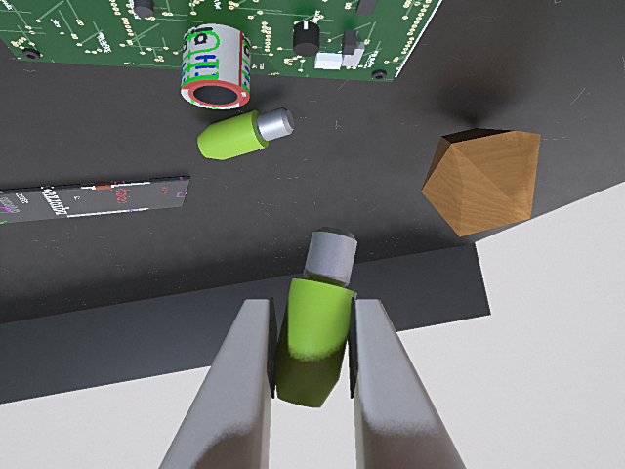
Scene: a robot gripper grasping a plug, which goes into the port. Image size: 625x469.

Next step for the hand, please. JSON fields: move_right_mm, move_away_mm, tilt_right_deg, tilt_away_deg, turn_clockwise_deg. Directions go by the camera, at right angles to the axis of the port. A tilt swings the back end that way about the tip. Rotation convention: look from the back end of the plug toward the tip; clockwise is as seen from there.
{"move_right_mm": -31.2, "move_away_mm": 3.9, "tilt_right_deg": 13, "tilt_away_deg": -1, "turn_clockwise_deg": 0}
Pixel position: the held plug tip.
(336, 231)
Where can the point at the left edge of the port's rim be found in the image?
(193, 94)
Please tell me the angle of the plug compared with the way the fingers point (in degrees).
28°
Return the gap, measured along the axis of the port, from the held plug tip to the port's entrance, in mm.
36.7 mm
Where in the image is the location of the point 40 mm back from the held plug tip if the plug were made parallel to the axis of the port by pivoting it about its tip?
(337, 399)
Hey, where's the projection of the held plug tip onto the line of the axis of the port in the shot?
(210, 232)
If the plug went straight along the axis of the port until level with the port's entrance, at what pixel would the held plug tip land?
(335, 92)
